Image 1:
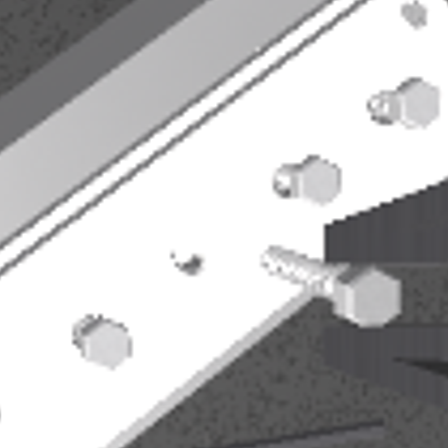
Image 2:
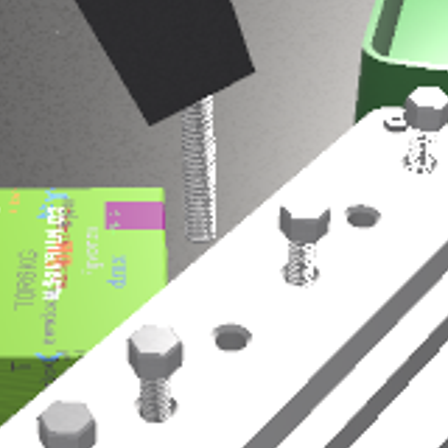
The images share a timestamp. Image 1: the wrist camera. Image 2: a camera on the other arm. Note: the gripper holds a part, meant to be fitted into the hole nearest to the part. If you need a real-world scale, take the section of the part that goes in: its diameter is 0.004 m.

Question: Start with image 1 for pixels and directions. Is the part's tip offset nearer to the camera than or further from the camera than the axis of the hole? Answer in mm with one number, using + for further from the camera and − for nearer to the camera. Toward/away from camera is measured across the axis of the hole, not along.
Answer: 4.7

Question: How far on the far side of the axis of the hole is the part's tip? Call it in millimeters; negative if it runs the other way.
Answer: 4.7

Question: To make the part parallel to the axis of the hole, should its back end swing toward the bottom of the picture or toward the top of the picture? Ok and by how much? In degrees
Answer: 1° up

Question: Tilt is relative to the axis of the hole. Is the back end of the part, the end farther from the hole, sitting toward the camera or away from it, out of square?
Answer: Away from it

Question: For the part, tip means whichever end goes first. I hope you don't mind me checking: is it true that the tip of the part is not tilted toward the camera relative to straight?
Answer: No
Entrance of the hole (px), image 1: (192, 253)
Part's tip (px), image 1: (273, 259)
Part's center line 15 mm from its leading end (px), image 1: (320, 277)
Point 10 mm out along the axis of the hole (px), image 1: (212, 261)
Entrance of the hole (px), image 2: (231, 337)
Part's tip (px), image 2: (200, 235)
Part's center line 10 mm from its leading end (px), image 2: (198, 167)
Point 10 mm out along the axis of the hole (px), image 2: (233, 279)
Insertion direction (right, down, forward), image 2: [-0.02, 0.66, 0.75]
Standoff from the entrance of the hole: 19.1 mm
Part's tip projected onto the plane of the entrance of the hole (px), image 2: (197, 350)
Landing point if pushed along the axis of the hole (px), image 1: (228, 245)
